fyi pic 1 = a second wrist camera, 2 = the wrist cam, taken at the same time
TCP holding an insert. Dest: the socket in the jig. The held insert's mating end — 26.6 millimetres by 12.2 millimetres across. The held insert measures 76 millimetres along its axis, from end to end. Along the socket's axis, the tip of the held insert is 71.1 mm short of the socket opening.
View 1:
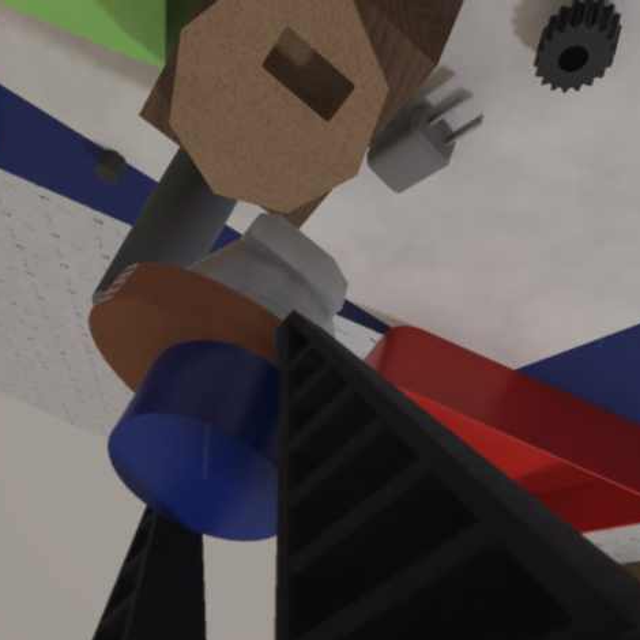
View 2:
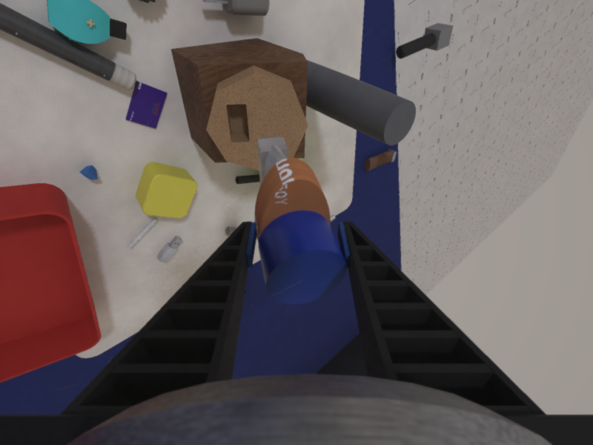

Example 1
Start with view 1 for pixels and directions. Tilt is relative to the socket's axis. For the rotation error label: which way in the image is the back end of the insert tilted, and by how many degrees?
Left, 8°
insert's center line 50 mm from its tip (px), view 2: (290, 223)
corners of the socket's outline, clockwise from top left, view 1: (287, 25), (356, 86), (328, 123), (260, 66)
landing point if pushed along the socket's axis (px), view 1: (309, 153)
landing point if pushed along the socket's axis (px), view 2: (262, 101)
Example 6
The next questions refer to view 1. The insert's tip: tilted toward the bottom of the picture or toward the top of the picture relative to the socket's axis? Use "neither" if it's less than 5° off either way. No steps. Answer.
neither
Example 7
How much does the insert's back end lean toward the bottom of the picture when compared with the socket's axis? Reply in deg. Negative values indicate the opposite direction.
2
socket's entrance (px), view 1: (308, 76)
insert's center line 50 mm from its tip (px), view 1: (244, 376)
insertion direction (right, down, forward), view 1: [0.14, -0.66, 0.74]
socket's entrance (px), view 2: (238, 124)
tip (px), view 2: (268, 152)
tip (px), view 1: (297, 248)
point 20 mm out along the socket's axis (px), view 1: (305, 92)
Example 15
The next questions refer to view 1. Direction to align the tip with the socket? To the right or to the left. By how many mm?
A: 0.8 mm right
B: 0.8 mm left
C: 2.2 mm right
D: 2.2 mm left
D
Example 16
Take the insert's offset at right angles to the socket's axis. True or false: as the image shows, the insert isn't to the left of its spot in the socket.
True
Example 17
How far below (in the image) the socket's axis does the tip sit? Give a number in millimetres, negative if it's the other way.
23.4
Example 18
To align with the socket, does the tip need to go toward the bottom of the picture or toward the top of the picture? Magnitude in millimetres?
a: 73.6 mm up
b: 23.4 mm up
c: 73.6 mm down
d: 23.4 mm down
b
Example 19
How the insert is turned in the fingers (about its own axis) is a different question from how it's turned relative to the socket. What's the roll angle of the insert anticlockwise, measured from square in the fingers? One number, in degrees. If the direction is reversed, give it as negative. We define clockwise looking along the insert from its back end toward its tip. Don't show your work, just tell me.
-1
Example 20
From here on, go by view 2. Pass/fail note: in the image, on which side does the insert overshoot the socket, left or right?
Right
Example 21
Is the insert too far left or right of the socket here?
right
